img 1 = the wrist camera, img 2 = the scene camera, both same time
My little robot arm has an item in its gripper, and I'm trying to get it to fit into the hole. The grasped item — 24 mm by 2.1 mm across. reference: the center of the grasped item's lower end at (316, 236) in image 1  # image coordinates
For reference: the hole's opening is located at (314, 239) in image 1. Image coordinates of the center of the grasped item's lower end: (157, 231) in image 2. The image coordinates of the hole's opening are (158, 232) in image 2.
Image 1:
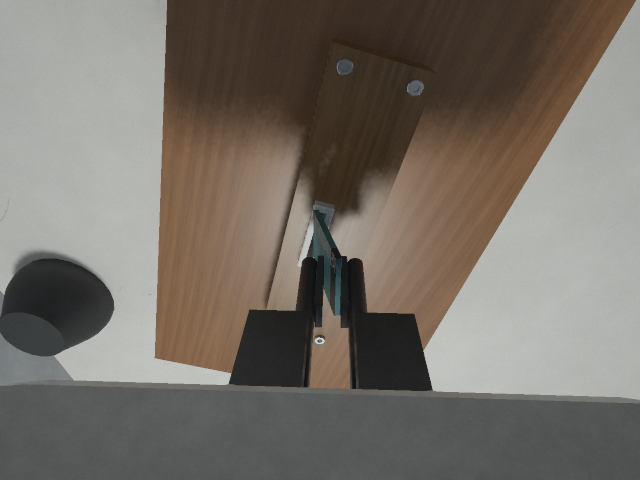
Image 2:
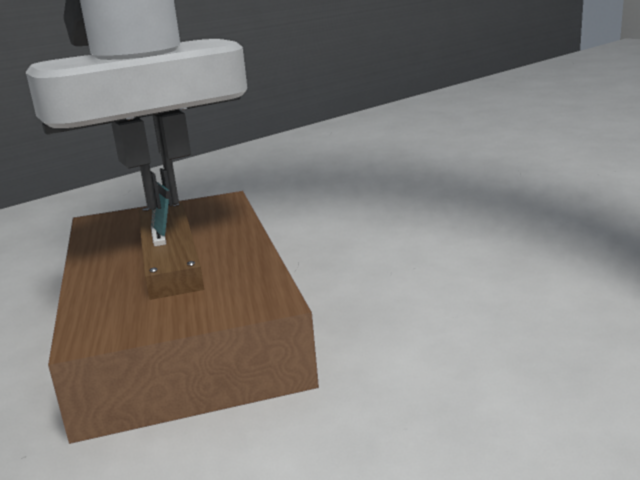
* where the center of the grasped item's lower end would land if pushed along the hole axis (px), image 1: (316, 236)
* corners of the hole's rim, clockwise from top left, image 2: (155, 226), (158, 226), (161, 238), (156, 239)
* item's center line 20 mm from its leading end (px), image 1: (328, 266)

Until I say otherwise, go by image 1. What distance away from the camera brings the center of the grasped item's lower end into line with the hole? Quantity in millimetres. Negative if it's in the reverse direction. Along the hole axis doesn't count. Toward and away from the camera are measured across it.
2

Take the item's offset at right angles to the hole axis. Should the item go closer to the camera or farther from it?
Farther
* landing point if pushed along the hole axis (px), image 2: (157, 231)
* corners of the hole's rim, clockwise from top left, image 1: (319, 212), (326, 213), (310, 264), (304, 263)
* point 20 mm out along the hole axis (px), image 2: (153, 205)
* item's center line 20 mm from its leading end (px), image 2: (160, 203)

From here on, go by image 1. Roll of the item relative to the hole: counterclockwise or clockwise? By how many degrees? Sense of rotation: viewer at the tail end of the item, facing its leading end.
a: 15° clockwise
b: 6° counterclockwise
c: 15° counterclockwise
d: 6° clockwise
c
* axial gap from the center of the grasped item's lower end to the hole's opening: 0 mm
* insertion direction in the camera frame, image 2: [0.08, 0.92, 0.38]

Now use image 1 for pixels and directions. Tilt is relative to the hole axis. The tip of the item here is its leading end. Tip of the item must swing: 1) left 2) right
2
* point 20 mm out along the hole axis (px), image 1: (312, 270)
